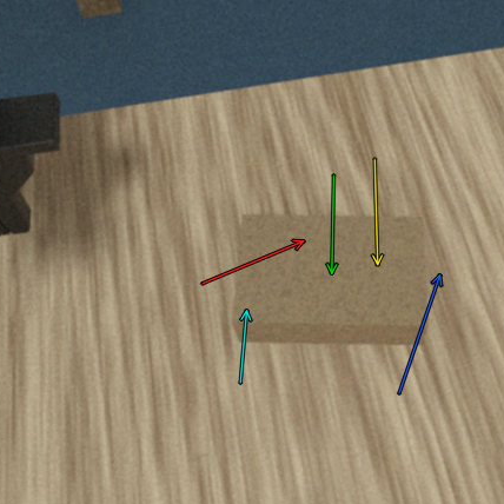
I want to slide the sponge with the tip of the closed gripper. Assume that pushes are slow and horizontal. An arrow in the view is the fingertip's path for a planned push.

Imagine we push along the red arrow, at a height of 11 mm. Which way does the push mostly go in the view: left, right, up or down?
right

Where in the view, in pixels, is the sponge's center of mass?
(331, 279)

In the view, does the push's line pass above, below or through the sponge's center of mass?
Above it

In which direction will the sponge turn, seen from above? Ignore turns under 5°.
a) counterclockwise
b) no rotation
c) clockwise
c
